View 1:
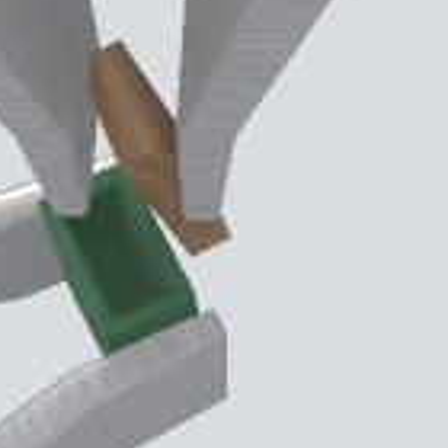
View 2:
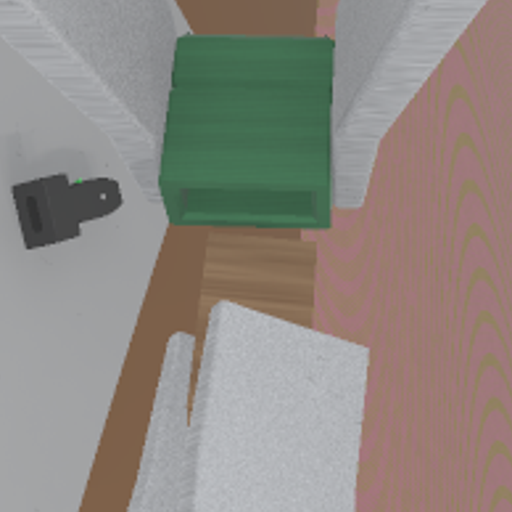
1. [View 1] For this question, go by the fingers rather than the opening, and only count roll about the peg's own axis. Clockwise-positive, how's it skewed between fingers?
-24°
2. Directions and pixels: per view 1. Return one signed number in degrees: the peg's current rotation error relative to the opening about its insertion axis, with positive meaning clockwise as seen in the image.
5
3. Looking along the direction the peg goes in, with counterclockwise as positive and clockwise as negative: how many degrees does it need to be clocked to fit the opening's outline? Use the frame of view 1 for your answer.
5°
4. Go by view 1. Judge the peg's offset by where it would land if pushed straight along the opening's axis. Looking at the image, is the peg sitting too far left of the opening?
No
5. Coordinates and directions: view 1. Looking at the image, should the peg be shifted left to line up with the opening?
Yes
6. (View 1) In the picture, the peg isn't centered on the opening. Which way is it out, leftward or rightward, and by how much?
Rightward, 10.7 mm
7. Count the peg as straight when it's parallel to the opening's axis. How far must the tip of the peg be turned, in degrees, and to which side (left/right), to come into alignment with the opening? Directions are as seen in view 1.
13 degrees, left
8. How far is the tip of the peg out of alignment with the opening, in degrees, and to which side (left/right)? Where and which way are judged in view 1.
13 degrees, right
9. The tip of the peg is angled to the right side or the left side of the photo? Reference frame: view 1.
It is angled to the right side.
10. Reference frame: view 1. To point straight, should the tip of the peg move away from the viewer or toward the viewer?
toward
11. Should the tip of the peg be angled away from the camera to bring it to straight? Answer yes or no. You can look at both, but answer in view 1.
no
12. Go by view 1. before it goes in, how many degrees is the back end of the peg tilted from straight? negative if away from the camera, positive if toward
+3°
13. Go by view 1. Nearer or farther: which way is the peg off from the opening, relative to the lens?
Farther
